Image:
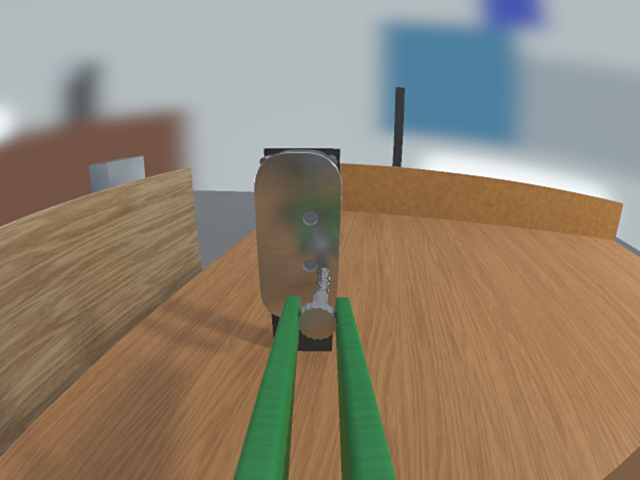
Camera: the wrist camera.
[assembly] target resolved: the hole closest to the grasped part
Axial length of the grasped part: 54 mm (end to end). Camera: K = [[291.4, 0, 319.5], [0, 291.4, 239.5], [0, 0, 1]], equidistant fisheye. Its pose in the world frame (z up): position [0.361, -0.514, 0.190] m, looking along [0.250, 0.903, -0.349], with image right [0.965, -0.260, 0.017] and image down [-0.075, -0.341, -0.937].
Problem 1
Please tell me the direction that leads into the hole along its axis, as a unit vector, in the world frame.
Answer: [0.26, 0.97, 0.00]
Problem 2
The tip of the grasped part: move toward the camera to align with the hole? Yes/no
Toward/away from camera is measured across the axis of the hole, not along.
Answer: yes
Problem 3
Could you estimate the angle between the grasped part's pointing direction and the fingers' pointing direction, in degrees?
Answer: 4.7°
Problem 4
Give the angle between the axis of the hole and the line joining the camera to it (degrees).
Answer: 25.6°
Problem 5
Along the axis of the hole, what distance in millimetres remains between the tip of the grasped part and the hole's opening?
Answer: 2.3 mm
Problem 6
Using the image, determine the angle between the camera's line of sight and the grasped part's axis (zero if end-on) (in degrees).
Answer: 27.0°
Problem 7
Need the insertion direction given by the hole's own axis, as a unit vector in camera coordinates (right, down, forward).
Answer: [0.00, -0.35, 0.94]
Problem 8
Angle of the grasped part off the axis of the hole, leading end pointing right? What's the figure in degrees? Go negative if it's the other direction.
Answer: 3.7
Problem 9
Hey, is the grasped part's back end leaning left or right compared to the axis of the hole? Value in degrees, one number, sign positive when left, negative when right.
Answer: 3.7
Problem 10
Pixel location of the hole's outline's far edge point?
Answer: (310, 272)
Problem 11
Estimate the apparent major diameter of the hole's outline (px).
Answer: 14 px
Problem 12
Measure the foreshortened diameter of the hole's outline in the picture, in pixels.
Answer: 13 px
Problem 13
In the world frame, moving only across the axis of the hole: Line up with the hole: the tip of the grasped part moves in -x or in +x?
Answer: -x
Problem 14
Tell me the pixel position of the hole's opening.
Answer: (310, 265)
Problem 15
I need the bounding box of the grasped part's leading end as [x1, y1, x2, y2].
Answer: [317, 267, 329, 278]
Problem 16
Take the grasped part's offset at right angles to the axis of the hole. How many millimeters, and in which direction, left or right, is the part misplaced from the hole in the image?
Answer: 8.6 mm, right
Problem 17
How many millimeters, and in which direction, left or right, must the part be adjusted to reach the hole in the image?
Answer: 8.6 mm, left
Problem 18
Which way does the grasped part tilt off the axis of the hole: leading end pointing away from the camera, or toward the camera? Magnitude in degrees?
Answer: 0.0°
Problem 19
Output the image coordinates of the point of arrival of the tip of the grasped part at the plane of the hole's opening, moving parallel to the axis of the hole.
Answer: (323, 271)
